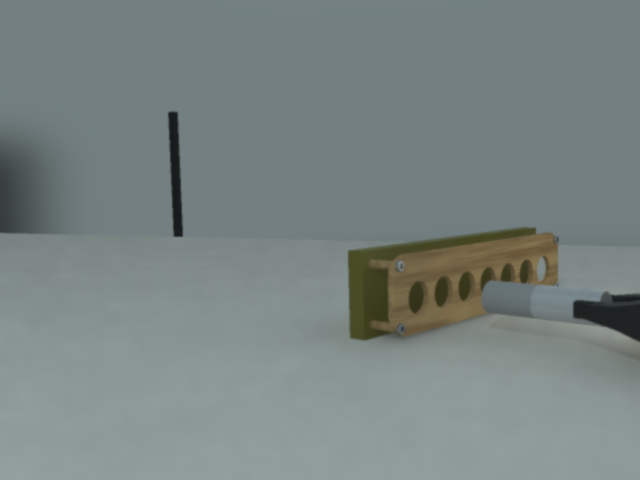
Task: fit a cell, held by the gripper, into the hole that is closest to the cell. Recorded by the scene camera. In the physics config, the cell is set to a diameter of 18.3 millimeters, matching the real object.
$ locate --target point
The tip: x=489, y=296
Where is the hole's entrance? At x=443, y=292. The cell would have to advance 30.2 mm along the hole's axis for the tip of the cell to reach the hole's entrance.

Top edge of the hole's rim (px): x=445, y=275
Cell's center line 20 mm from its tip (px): x=522, y=300
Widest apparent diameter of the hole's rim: 32 px
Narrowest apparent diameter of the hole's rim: 18 px
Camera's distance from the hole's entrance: 43.5 cm
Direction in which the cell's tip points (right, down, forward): [-0.71, -0.04, 0.70]
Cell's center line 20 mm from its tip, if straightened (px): x=522, y=300
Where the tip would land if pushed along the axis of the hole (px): x=444, y=292
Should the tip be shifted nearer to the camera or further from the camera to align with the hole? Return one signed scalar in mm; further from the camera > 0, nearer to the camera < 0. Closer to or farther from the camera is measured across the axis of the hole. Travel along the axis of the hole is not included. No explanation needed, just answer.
-0.4
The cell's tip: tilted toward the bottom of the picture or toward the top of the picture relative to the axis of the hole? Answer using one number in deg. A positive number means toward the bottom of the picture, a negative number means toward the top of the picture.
0
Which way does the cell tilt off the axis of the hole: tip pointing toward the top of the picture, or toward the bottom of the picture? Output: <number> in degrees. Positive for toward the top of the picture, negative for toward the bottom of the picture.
0
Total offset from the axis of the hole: 0.4 mm
